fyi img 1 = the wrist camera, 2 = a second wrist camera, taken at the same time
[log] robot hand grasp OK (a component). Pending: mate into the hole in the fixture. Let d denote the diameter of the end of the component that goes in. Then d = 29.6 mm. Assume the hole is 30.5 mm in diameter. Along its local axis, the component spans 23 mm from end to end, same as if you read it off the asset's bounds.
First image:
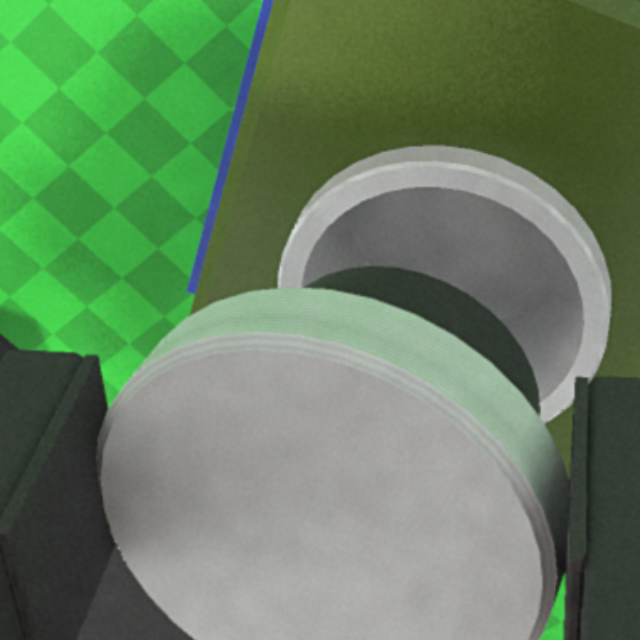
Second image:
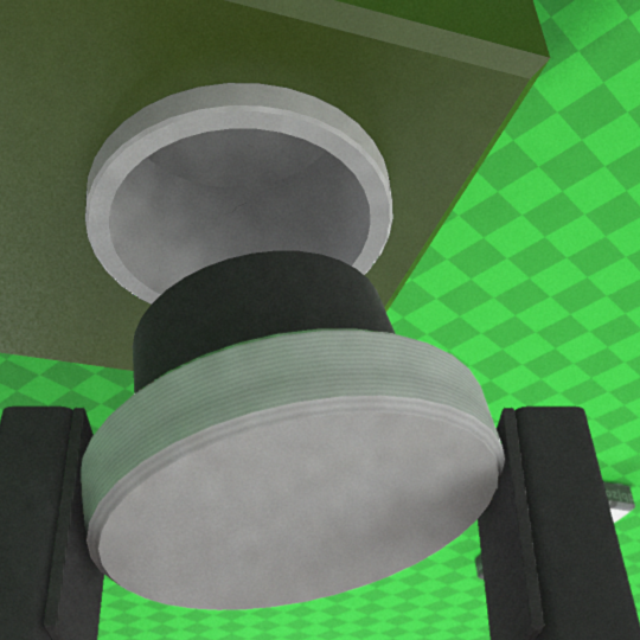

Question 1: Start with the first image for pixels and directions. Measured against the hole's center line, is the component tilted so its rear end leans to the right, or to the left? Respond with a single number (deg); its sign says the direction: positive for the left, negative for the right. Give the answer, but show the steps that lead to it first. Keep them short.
Leading end at (402, 389)
20 mm back along its center line: (331, 519)
If it were straight, that would be at (361, 524)
The difference has a component of 30.6 px to the left
At about 11.6 px/mm, that's 30.6 / 11.6 = 2.6 mm
Its rear end leans asin(2.6 / 20) = 7° that way, so its leading end points to the right
So: +7
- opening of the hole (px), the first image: (441, 314)
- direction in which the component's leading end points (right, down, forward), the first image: [0.23, -0.57, 0.79]
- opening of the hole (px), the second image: (240, 230)
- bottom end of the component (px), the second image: (259, 337)
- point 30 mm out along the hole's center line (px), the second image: (251, 450)
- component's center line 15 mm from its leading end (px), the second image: (285, 453)
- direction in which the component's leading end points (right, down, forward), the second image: [-0.20, -0.83, 0.51]
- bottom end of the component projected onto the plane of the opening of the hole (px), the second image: (253, 234)
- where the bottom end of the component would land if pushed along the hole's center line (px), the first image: (428, 306)
